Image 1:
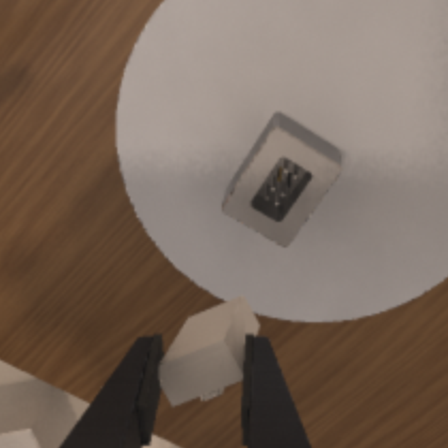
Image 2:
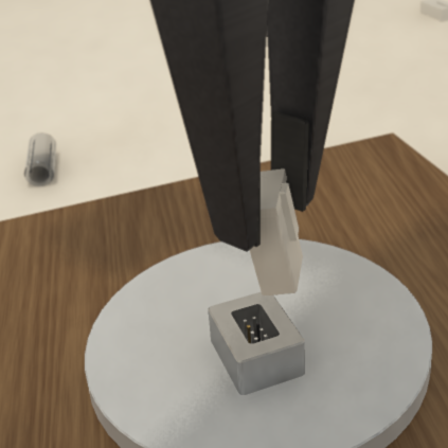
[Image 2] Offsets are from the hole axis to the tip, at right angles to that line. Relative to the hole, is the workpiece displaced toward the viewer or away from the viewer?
Toward the viewer
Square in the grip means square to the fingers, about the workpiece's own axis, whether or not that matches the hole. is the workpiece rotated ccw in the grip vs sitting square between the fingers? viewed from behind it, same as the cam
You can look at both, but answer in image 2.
yes
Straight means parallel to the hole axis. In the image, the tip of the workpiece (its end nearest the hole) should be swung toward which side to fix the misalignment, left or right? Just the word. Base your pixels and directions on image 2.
left
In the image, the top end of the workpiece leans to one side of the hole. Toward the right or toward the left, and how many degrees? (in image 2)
Toward the left, 10°
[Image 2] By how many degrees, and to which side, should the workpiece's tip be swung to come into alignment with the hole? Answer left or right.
10 degrees, left
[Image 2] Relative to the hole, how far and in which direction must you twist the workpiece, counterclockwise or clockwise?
Twist it 31° counterclockwise.
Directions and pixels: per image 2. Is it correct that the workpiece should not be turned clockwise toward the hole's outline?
Yes
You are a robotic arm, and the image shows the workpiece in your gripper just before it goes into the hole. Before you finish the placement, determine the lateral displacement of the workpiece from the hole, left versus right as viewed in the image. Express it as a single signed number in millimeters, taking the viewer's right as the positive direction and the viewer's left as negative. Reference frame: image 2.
+7 mm
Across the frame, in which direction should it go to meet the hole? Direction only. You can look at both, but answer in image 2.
left
